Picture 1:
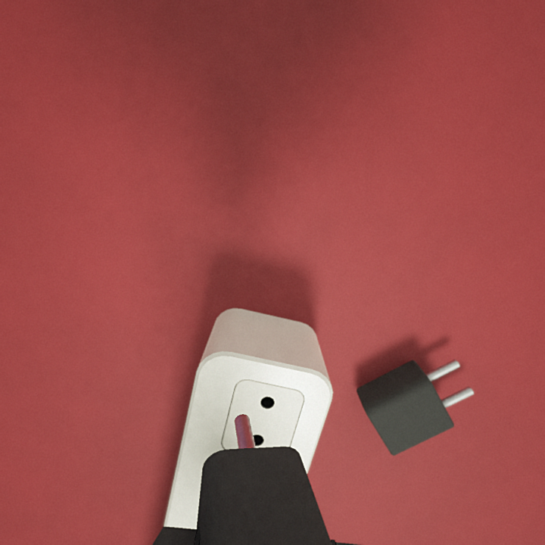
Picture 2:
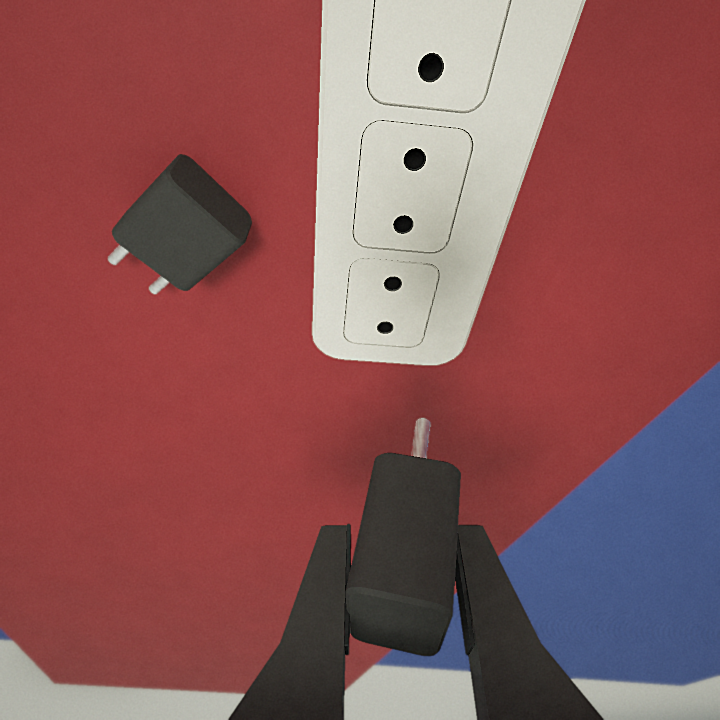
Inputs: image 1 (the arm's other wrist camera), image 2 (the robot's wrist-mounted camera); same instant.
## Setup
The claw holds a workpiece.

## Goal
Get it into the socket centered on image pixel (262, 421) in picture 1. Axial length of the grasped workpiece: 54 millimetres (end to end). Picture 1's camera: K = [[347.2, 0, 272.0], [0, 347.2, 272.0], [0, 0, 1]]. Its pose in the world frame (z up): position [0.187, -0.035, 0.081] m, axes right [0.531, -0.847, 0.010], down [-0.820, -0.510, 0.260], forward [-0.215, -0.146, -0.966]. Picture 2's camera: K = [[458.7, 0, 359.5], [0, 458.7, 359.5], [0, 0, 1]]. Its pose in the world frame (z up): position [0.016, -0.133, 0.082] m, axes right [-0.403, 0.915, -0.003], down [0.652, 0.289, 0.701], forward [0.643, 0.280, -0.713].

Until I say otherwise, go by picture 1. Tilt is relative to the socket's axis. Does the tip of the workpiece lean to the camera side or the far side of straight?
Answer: It leans to the camera side, by 2°.

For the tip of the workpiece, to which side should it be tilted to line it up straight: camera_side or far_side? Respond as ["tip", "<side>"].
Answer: ["tip", "far_side"]

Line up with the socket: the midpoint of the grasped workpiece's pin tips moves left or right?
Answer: Right

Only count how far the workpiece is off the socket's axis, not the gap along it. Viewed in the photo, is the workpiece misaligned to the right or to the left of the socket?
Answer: Left

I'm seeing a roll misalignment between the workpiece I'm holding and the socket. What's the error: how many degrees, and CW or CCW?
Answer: 6° CCW

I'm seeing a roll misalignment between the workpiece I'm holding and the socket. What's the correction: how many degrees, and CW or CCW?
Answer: 6° CW

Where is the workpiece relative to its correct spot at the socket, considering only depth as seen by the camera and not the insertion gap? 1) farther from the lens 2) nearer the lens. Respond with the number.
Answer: 2

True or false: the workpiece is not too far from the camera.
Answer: True

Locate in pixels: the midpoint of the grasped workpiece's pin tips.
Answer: (238, 446)

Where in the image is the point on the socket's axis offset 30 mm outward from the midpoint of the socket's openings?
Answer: (260, 481)

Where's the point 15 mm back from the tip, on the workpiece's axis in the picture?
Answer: (244, 492)

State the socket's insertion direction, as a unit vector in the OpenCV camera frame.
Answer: [-0.01, -0.26, 0.97]

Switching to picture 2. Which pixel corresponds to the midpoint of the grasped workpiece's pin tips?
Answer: (420, 440)

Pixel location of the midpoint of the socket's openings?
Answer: (388, 306)

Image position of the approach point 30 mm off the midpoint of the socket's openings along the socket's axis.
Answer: (393, 369)

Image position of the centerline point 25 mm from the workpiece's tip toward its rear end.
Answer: (410, 512)

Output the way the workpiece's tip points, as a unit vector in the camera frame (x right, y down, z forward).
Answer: [0.20, -0.67, 0.71]

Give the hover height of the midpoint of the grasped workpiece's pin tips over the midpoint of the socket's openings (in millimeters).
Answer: 40.0

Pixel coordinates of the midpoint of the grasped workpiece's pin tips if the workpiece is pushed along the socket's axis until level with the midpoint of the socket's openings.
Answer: (411, 353)

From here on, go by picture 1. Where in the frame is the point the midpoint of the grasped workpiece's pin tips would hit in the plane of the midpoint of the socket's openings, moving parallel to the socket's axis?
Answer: (246, 372)

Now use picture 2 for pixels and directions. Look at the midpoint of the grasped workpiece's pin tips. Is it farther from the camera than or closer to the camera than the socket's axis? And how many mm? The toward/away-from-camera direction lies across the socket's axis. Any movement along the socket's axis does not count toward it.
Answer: 23.1 mm farther

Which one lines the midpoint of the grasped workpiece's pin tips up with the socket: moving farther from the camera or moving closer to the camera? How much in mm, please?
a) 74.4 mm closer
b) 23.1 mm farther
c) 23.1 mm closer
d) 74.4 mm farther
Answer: c

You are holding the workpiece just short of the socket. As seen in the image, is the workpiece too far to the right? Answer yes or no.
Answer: Yes

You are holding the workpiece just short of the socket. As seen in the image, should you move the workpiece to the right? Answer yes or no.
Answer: No
